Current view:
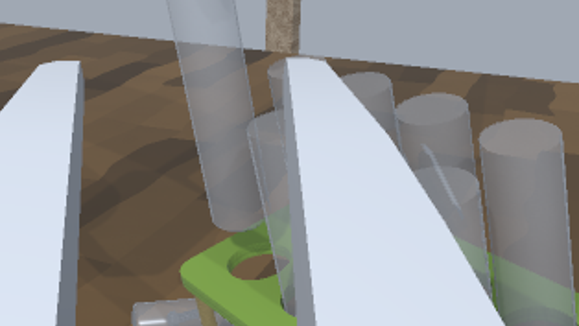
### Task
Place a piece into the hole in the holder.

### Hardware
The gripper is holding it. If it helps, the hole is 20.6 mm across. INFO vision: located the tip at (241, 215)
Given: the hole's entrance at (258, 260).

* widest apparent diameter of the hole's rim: 64 px
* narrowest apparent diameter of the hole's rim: 36 px
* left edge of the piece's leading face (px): (215, 220)
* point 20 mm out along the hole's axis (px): (246, 206)
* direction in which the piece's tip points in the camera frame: [0.16, 0.88, 0.45]
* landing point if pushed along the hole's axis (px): (250, 255)
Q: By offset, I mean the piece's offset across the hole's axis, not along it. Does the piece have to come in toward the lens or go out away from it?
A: in
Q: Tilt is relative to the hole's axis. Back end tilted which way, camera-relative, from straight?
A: Toward the camera.
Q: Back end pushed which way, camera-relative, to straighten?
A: Away from the camera.
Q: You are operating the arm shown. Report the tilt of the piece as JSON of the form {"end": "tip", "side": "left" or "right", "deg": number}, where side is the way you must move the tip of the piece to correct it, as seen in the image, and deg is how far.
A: {"end": "tip", "side": "right", "deg": 2}
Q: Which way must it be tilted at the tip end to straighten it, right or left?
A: right
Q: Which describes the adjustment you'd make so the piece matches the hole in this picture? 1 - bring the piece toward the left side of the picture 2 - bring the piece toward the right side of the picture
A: 2
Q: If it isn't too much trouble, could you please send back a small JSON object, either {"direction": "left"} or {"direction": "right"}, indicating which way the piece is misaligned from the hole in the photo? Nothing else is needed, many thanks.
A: {"direction": "left"}
